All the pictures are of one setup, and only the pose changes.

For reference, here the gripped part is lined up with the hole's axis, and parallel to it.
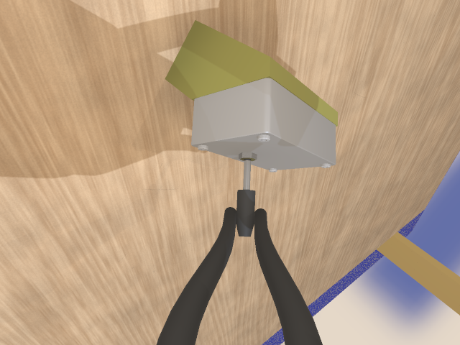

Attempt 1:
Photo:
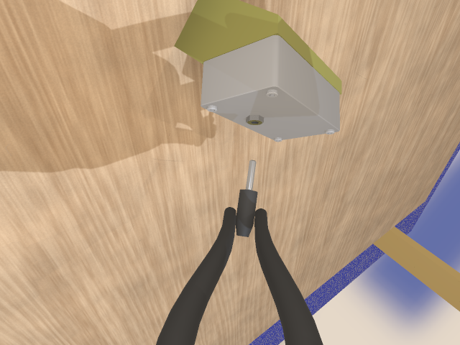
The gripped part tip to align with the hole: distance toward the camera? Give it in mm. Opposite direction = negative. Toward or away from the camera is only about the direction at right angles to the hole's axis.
-2.2
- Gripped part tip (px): [253, 160]
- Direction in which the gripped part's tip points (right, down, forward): [0.15, -0.98, 0.17]

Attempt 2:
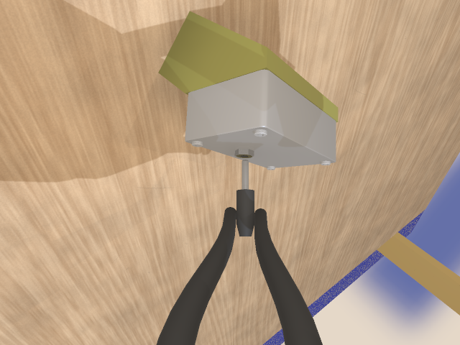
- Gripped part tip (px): [245, 160]
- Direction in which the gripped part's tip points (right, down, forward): [0.01, -0.98, 0.20]
